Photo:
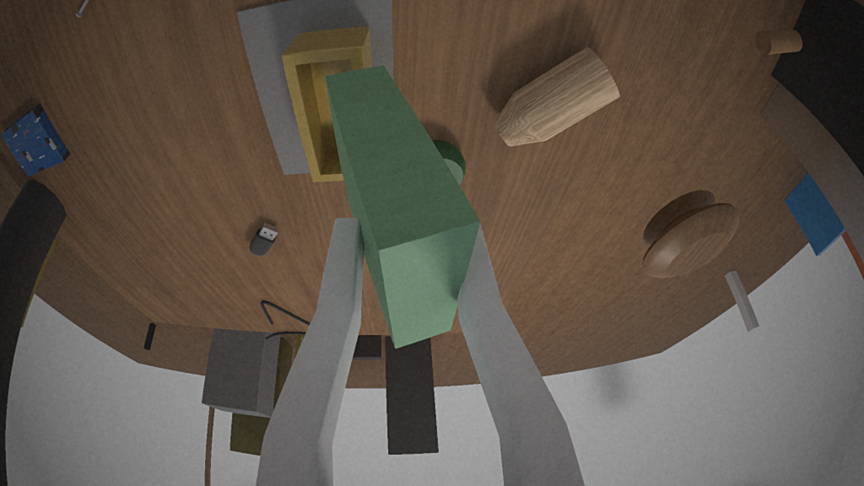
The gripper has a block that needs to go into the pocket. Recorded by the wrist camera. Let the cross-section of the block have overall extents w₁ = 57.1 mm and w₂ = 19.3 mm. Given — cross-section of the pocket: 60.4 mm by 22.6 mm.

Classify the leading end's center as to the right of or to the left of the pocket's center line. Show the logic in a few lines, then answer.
Leading end at (361, 138), pocket at (332, 123)
Gap along the axis ≈ 22.1 mm
Pushed straight in, it lands at (366, 108)
Its miss has a component of 29.9 px to the right
Scale that way ≈ 2.29 px/mm
Offset = 29.9 / 2.29 = 13.1 mm
Answer: Right

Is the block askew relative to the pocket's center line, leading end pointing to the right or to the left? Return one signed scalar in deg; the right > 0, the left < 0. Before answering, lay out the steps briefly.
Leading end at (361, 138)
50 mm back along its center line: (401, 243)
If it were straight, that would be at (348, 249)
The difference has a component of 51.5 px to the right
At about 3.6 px/mm, that's 51.5 / 3.6 = 14.3 mm
Its back end leans asin(14.3 / 50) = 17° that way, so its leading end points to the left
Answer: -17

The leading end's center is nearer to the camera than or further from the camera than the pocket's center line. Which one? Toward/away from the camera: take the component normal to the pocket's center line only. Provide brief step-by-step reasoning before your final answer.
Leading end at (361, 138), pocket at (332, 123)
Gap along the axis ≈ 22.1 mm
Pushed straight in, it lands at (366, 108)
Its miss has a component of 21.7 px nearer to the camera
Scale that way ≈ 1.92 px/mm
Offset = 21.7 / 1.92 = 11.3 mm
Answer: Nearer

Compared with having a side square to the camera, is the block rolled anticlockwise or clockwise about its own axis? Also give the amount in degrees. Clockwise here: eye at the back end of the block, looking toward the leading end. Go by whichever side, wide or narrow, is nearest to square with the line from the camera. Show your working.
Across its leading end, its midline runs from (336, 144) to (386, 133)
Square to the camera, that would run from (337, 148) to (386, 129)
So it's rolled about 11° clockwise
Answer: Clockwise, 11 degrees

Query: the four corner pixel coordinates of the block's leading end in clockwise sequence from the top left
(324, 76), (383, 65), (389, 185), (347, 196)

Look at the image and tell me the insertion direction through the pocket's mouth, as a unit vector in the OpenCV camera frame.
[-0.07, -0.81, 0.58]

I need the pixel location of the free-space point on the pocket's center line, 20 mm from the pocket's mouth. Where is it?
(324, 151)

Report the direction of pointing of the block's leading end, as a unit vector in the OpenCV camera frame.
[-0.36, -0.78, 0.52]

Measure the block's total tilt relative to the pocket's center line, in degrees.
17 degrees
